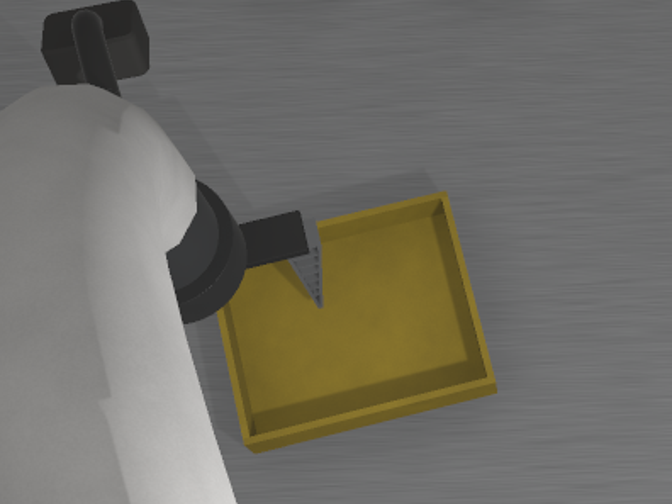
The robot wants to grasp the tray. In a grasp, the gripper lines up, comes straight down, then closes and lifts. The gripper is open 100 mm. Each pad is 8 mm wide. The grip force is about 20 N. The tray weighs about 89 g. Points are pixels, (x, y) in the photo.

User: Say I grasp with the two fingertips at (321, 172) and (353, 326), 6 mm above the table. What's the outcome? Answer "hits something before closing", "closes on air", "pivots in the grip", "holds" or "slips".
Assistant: holds
